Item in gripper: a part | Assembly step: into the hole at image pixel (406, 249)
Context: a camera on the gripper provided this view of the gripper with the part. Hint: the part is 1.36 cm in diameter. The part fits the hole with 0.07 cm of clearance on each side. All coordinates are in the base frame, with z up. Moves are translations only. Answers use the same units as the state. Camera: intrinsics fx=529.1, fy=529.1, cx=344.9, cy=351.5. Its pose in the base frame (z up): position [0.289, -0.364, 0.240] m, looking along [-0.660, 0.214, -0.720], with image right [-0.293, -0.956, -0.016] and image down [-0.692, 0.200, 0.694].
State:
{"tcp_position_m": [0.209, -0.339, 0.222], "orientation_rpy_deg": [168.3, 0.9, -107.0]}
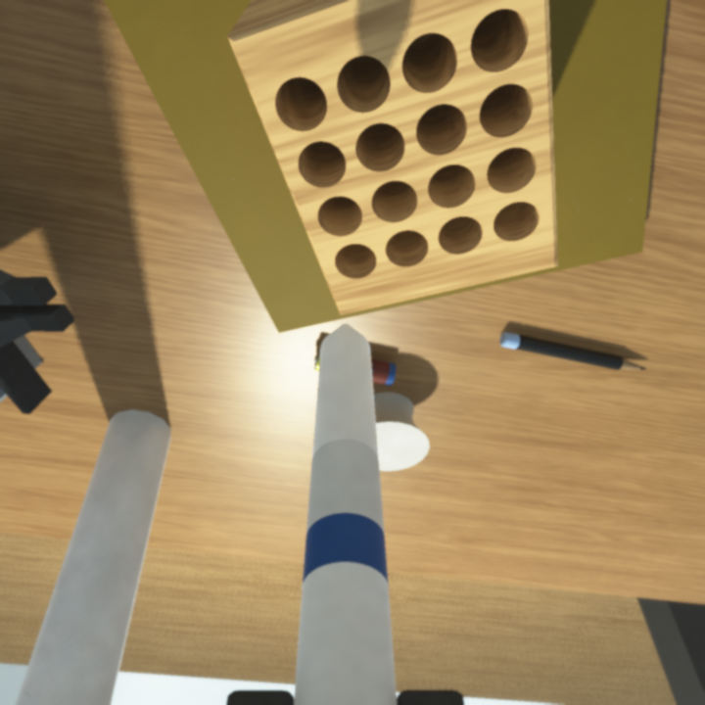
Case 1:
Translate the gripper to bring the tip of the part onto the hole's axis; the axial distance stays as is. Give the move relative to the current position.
[-0.007, -0.020, 0.000]
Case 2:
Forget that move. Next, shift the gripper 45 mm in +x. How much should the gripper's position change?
[0.045, 0.000, 0.000]
